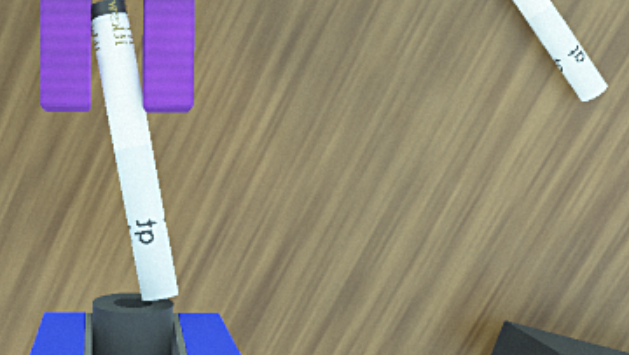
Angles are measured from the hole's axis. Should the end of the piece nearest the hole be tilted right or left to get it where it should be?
left

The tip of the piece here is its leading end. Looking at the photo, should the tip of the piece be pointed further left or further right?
It should be pointed further left.

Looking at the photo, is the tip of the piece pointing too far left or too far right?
It's pointing too far right.

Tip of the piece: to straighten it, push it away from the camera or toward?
Away

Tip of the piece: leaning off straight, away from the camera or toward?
Toward

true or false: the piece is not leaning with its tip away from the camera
true

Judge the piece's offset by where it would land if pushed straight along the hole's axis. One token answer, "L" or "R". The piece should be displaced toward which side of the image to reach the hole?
L

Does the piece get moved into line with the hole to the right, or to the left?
left

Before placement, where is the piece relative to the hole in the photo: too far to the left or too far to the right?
It's too far to the right.
